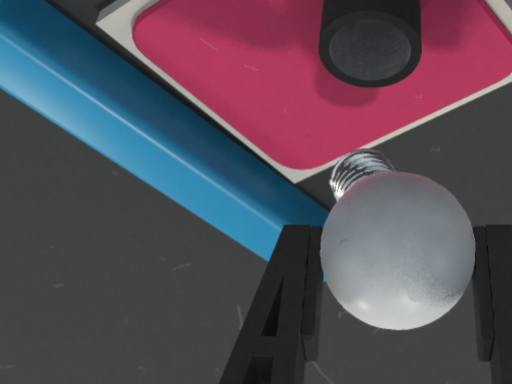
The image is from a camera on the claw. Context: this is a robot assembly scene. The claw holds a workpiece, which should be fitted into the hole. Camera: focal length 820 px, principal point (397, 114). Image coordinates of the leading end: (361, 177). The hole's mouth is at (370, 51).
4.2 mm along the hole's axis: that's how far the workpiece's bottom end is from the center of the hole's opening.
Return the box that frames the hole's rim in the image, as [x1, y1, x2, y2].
[329, 19, 410, 80]
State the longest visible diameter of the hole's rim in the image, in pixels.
82 px
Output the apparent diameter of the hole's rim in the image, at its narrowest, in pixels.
61 px
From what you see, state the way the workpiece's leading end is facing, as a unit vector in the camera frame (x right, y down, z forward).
[-0.25, -0.35, 0.90]
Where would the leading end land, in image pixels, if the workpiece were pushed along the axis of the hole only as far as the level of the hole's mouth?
(362, 159)
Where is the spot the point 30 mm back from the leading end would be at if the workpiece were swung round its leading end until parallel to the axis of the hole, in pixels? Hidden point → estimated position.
(356, 326)
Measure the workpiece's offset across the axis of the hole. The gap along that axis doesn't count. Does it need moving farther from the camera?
No.
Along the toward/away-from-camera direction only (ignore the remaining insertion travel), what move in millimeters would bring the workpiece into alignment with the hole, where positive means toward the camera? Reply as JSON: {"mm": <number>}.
{"mm": 26.8}
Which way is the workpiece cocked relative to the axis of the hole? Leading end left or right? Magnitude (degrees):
Left, 13°
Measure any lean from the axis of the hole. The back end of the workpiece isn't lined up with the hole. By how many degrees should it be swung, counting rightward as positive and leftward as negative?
-13°
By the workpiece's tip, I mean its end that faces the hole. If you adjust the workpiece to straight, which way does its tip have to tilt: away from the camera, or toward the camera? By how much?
Toward the camera, 26 degrees
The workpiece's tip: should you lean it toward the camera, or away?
toward
